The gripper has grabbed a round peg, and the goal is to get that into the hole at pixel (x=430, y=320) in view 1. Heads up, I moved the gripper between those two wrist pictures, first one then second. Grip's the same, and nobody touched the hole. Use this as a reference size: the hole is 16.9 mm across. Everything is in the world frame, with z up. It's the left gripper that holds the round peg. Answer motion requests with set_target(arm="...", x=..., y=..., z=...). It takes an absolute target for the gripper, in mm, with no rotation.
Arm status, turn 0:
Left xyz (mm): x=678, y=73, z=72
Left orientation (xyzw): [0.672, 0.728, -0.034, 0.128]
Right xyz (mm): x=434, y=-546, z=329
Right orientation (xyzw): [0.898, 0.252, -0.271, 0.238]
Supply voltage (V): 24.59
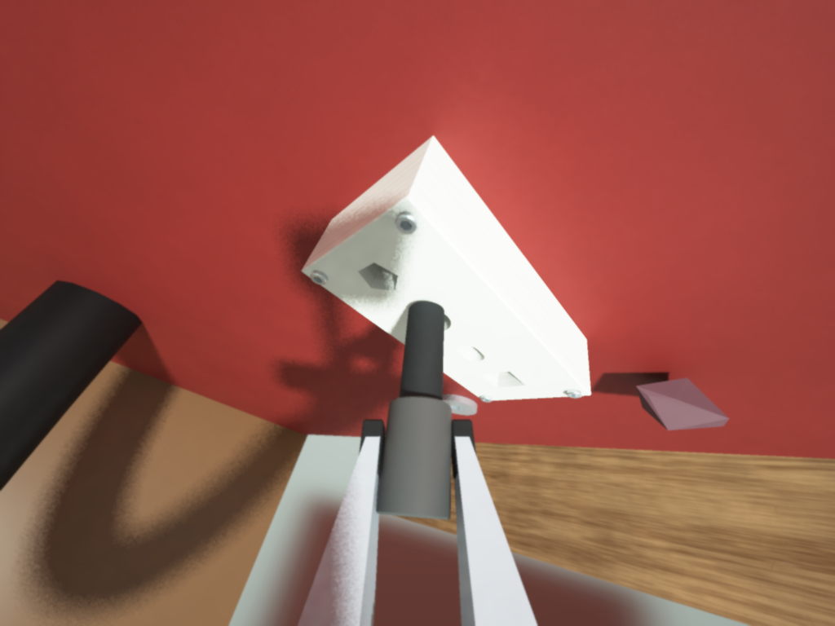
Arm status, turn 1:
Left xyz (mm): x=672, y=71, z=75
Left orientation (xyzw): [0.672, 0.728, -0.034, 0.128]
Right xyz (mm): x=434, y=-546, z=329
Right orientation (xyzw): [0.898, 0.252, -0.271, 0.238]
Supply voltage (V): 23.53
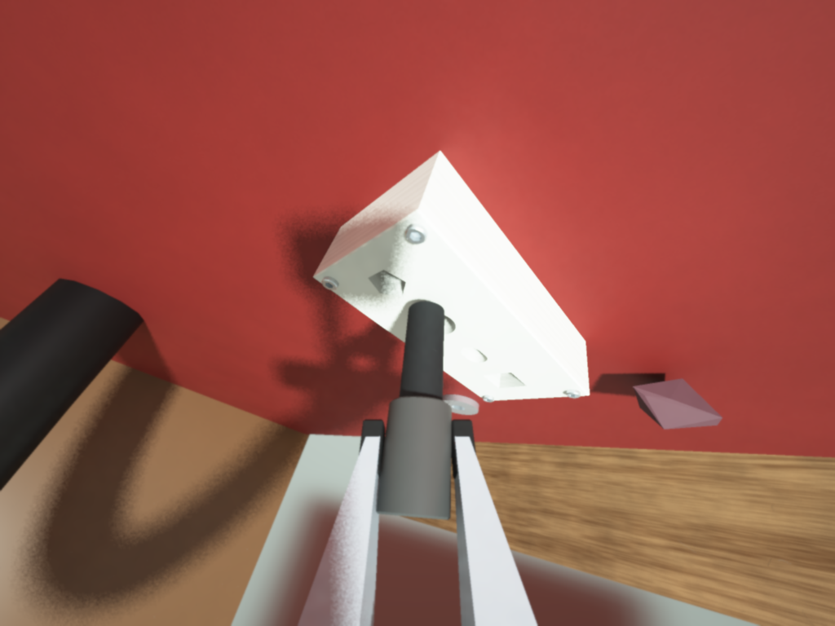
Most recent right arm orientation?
[0.898, 0.252, -0.271, 0.238]

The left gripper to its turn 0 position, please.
set_target(arm="left", x=678, y=73, z=72)
